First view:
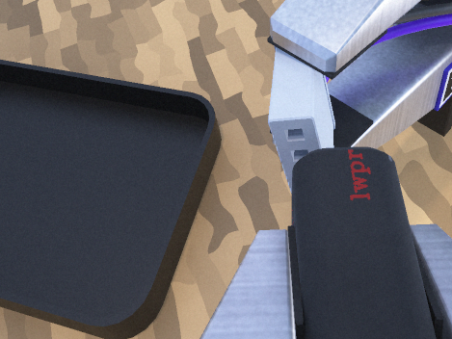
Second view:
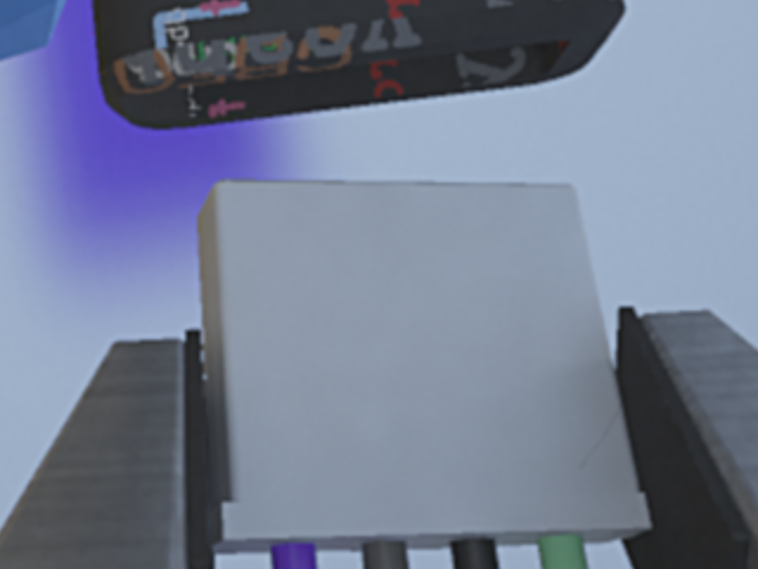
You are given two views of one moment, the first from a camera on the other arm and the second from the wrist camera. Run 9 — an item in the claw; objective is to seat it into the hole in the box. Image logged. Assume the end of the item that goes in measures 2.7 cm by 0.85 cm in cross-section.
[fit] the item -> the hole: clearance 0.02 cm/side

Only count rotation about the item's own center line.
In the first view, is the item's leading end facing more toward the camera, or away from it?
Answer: Toward
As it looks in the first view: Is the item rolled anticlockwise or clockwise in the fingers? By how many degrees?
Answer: 11.4° anticlockwise
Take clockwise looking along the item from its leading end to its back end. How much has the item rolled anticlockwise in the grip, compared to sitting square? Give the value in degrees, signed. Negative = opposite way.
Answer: 11.4
